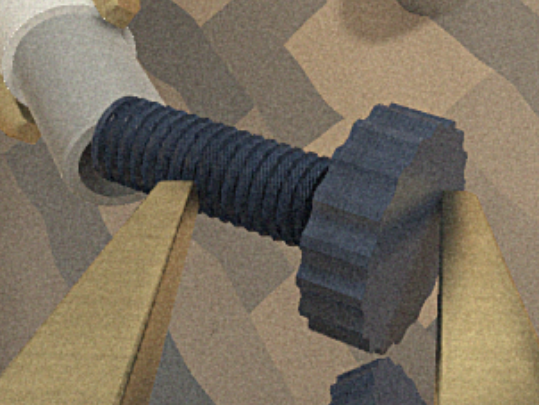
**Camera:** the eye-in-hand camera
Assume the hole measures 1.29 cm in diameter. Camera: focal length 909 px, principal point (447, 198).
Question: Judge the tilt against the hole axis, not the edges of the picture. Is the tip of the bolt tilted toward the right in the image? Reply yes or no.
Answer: no
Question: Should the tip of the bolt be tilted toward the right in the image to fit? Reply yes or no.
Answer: yes
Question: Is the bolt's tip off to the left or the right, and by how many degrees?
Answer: The left, 33°
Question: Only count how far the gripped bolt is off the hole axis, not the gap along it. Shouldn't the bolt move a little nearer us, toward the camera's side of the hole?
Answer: No
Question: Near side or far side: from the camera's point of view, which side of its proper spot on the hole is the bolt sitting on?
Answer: Near side
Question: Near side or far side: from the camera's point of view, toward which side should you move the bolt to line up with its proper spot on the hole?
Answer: Far side
